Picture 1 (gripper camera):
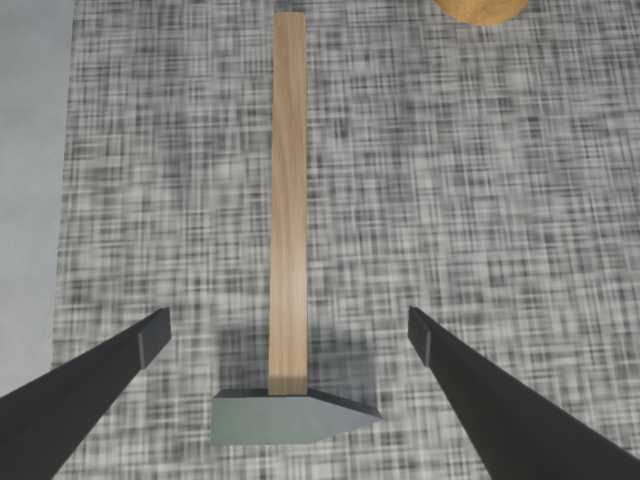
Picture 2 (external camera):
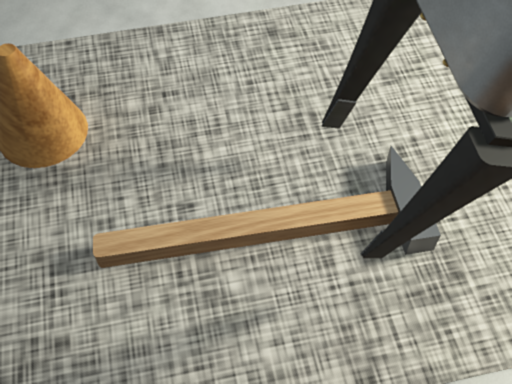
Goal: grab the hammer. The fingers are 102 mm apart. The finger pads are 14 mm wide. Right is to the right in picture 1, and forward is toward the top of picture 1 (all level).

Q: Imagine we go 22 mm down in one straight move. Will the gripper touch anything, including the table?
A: No.
